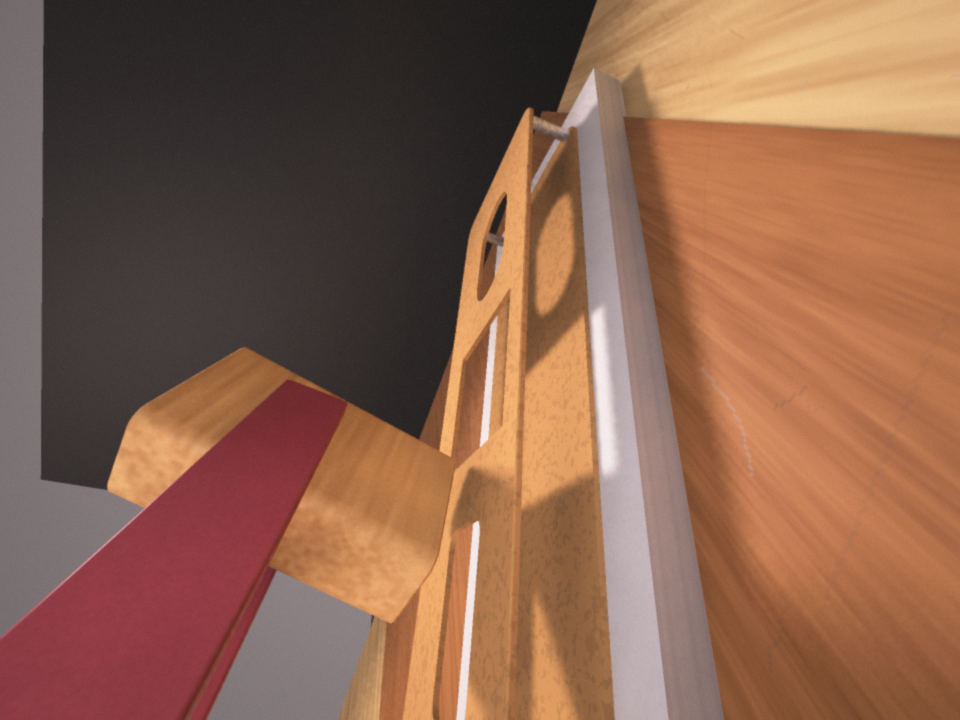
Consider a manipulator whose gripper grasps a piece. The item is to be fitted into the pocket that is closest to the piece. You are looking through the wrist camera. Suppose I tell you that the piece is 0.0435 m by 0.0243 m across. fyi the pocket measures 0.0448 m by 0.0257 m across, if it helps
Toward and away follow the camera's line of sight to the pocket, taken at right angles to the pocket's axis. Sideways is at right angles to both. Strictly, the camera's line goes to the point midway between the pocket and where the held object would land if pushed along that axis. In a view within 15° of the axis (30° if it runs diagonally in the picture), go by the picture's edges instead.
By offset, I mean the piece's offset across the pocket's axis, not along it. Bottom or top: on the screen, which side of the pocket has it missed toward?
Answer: top

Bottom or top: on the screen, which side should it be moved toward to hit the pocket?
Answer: bottom

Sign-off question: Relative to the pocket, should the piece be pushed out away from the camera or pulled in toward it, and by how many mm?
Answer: In toward the camera, 3.1 mm

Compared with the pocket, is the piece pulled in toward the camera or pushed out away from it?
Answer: Pushed out

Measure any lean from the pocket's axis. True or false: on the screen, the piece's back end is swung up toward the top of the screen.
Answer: True

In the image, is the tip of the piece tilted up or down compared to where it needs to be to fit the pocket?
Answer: down
